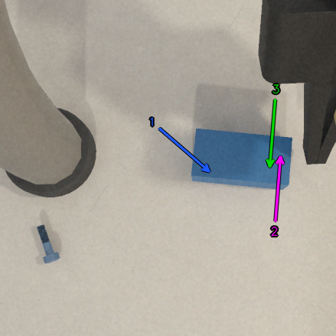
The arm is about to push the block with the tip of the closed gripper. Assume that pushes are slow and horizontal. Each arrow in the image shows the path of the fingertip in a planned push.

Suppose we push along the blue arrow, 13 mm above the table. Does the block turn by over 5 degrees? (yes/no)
yes
